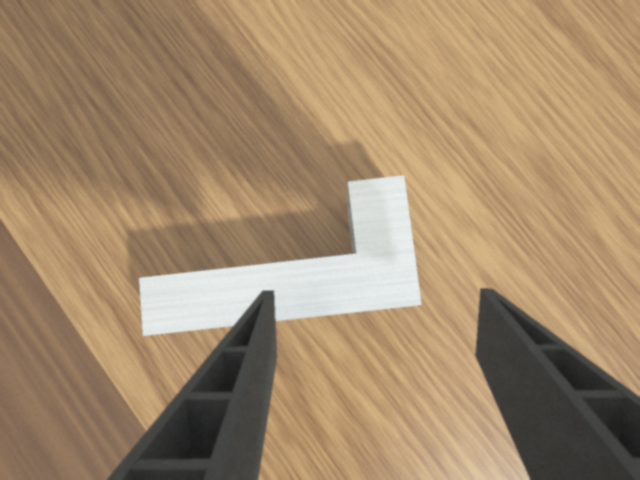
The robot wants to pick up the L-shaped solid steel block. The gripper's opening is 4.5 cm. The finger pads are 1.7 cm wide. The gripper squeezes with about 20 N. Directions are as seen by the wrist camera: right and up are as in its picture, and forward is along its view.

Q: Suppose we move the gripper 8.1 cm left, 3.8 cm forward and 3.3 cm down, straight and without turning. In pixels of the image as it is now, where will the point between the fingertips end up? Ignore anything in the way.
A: (84, 418)

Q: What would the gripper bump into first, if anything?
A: Nothing

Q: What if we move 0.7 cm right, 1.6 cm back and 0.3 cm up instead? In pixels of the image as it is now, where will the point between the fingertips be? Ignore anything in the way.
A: (419, 322)

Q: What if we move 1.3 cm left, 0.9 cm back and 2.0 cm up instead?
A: (320, 234)

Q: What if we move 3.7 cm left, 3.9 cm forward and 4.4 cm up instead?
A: (237, 155)

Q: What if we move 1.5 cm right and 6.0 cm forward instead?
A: (405, 296)
